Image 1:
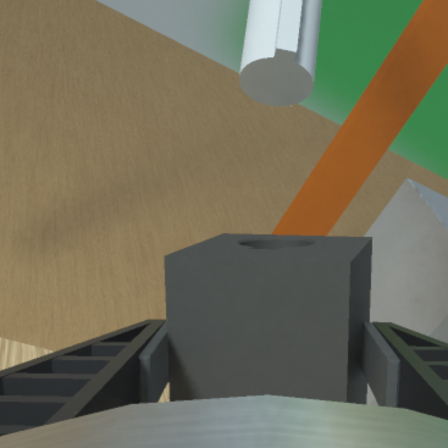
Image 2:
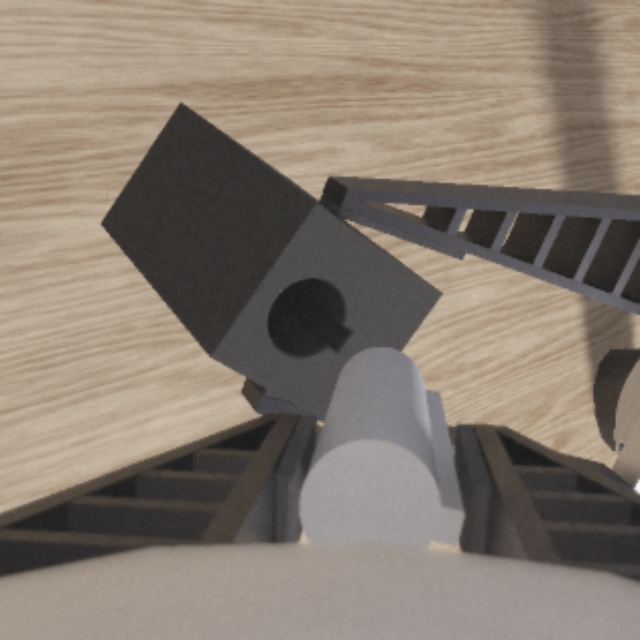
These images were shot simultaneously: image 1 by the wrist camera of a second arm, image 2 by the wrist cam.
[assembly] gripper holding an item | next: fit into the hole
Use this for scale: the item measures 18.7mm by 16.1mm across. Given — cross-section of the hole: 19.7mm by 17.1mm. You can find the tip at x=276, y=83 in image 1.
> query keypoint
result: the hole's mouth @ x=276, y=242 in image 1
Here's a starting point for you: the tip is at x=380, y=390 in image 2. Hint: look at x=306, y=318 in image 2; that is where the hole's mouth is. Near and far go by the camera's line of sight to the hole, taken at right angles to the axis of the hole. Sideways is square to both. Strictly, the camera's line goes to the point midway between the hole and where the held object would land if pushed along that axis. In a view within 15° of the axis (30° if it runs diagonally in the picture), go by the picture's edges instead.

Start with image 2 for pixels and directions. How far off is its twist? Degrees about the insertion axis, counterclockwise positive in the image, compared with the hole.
+23
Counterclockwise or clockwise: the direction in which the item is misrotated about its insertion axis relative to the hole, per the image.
counterclockwise
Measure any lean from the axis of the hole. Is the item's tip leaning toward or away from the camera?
It's leaning away from the camera.
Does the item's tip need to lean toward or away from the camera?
It needs to lean toward the camera.
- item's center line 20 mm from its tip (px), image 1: x=285, y=9
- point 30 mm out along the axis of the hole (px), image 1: x=276, y=103
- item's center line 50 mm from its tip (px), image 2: x=375, y=448
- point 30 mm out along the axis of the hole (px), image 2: x=371, y=380
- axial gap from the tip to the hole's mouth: 34.3 mm
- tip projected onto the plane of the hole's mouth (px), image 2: x=305, y=318
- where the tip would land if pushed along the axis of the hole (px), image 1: x=275, y=241
